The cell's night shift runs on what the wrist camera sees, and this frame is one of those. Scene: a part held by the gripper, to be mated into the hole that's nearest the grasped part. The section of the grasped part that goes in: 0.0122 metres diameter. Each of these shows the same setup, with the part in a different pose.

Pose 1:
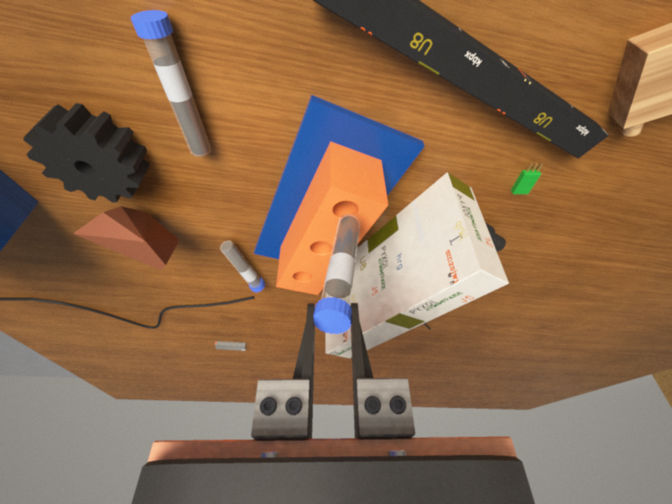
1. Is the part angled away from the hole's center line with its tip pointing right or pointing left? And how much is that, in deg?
right, 7°
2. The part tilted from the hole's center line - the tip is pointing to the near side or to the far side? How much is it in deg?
far side, 14°
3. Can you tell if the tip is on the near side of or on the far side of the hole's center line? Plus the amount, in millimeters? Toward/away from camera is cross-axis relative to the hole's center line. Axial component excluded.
near side, 0.1 mm
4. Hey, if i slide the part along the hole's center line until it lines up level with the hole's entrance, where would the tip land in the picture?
(348, 210)

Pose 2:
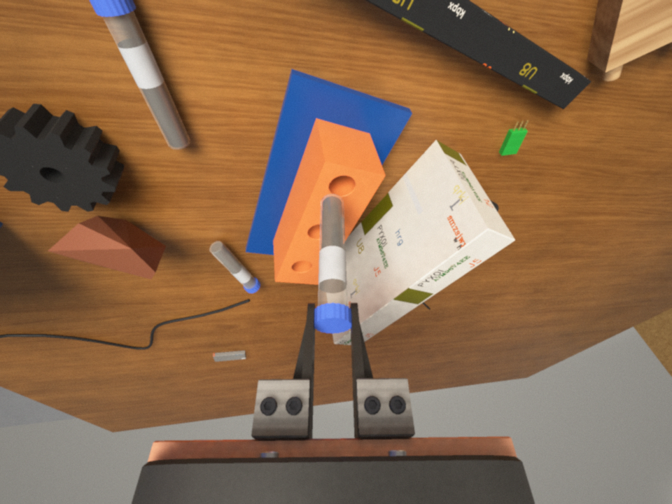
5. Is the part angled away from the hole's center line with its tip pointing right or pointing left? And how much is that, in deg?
right, 8°
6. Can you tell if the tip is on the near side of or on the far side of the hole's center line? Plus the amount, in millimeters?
near side, 2.0 mm
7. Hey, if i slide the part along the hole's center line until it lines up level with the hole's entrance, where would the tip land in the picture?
(329, 186)

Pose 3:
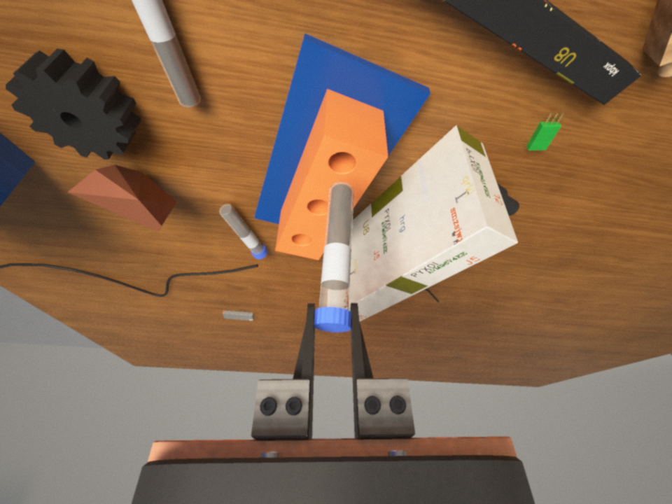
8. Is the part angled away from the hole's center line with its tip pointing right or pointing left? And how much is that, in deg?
right, 3°
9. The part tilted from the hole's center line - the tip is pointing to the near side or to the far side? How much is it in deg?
near side, 6°
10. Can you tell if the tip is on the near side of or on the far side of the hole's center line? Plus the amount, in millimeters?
near side, 1.6 mm
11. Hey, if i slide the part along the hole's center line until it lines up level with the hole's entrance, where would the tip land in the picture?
(342, 161)

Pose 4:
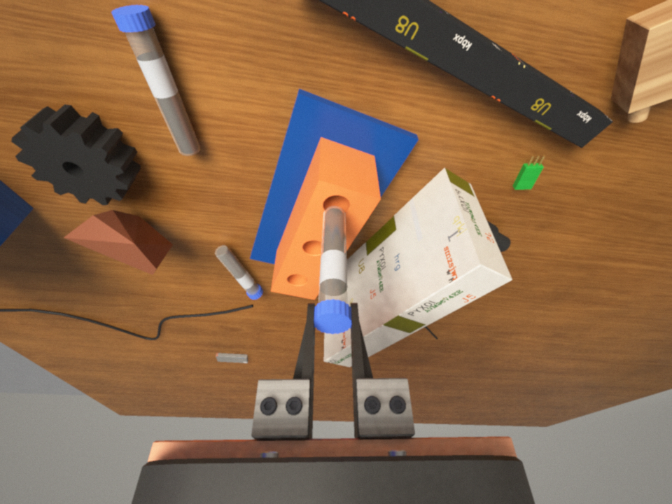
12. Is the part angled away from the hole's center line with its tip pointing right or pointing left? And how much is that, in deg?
right, 1°
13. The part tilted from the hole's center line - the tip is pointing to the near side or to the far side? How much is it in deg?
far side, 6°
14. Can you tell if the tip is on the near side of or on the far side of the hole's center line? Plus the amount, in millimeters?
far side, 1.6 mm
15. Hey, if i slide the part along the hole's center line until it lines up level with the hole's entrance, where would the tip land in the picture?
(334, 208)

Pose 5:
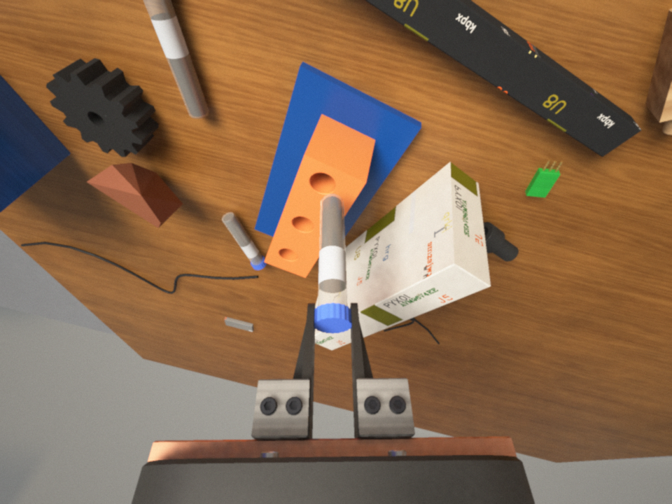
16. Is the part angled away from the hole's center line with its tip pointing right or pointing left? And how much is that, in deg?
left, 12°
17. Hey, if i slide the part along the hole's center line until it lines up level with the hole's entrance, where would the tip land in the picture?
(336, 185)

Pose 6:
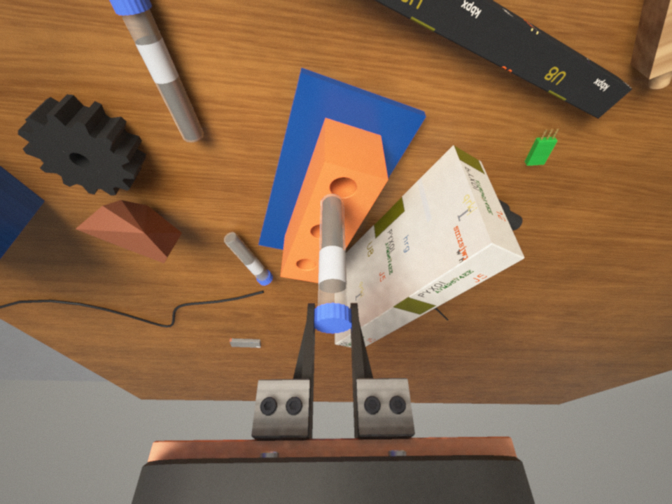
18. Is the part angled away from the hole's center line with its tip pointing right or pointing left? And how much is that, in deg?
0°
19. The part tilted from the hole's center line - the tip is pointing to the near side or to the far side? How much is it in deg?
0°
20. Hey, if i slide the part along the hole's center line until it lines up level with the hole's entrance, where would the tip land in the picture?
(332, 188)

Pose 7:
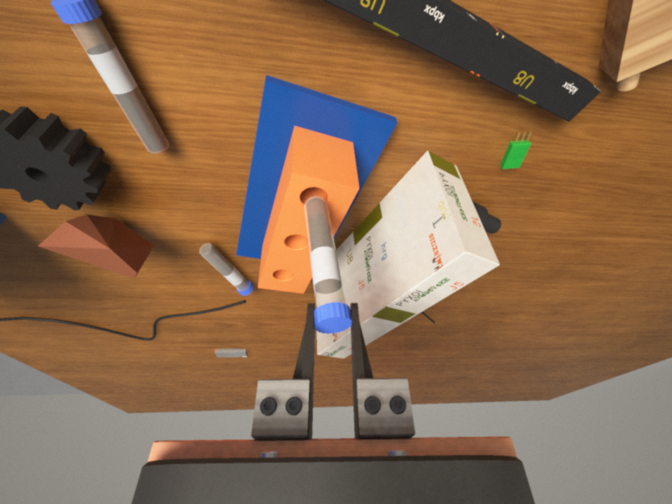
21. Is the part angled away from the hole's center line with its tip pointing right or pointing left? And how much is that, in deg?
left, 5°
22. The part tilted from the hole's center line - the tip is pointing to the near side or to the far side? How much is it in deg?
far side, 1°
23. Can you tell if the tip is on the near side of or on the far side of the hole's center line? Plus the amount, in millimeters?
far side, 1.4 mm
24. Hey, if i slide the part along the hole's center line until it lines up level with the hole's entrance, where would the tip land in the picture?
(315, 199)

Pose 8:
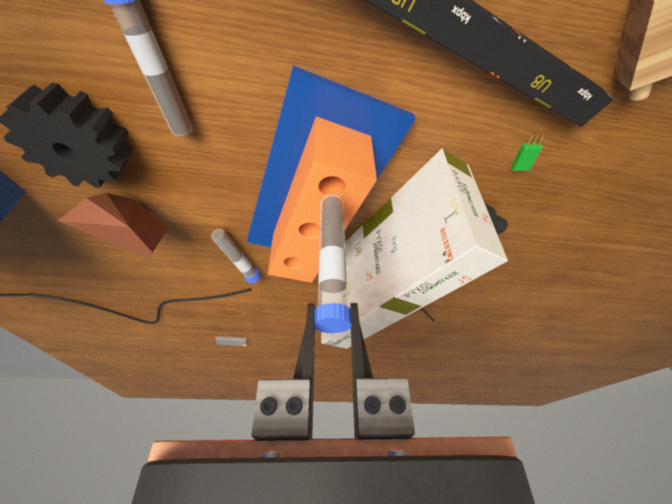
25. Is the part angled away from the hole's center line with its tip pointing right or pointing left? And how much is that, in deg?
0°
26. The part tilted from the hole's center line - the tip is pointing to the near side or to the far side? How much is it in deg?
0°
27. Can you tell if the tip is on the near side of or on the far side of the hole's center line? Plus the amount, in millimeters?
0.0 mm
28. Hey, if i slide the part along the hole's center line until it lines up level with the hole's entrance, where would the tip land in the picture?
(332, 187)
